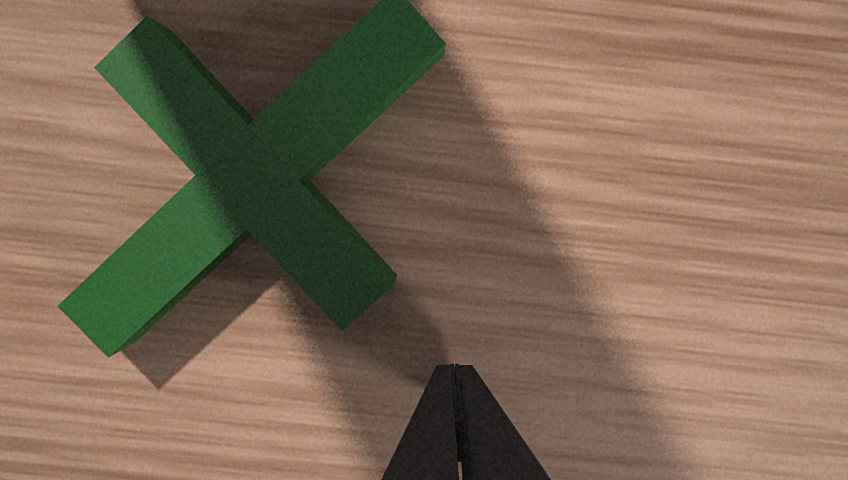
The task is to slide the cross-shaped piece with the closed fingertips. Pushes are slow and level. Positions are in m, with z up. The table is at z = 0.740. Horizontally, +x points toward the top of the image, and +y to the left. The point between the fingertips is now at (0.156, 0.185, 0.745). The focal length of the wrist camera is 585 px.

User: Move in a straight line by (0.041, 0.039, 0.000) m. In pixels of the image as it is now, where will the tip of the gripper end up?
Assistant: (325, 248)

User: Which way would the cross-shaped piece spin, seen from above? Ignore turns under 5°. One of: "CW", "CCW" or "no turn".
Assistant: no turn
